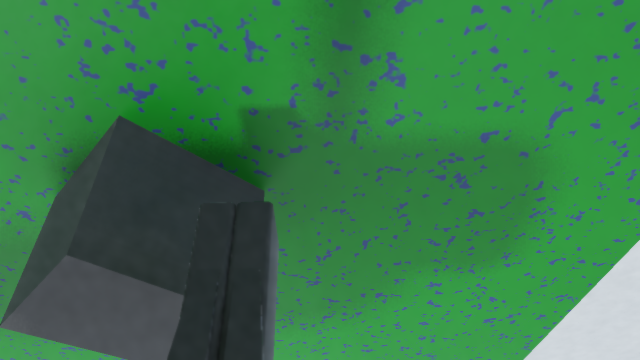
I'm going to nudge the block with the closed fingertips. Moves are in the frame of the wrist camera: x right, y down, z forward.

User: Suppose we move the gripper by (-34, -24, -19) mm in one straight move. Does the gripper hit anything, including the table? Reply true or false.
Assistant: false

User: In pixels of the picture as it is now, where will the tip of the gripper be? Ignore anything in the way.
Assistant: (47, 110)
